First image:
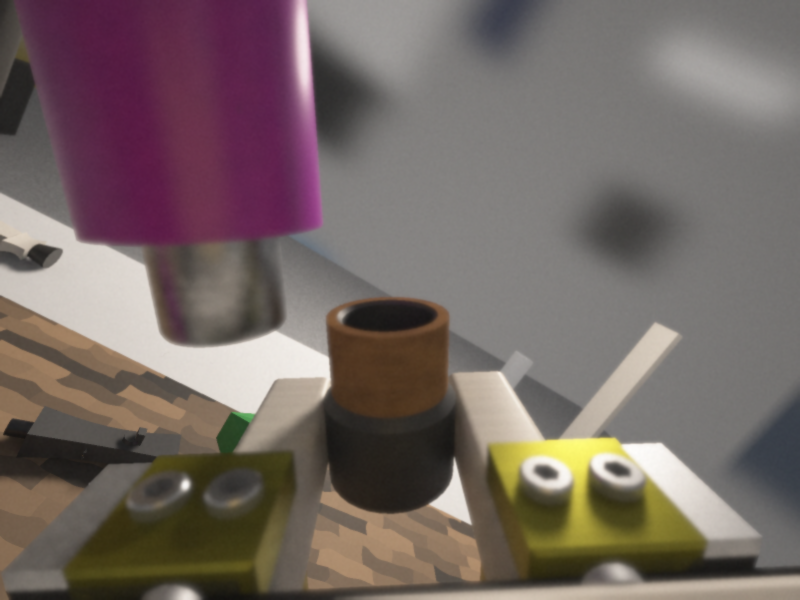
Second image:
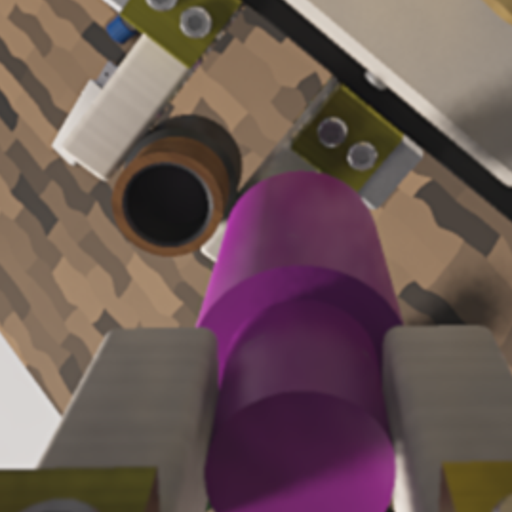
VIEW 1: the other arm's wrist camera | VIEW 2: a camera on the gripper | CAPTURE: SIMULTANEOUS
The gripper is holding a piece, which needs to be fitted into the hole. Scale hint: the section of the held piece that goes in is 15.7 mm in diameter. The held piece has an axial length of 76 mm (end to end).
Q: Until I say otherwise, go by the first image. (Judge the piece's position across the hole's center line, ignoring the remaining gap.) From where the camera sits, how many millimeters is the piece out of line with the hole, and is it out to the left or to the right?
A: 23.8 mm, to the left

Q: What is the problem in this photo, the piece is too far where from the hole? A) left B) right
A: A

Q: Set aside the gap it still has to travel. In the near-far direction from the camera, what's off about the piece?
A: It's too near the camera.
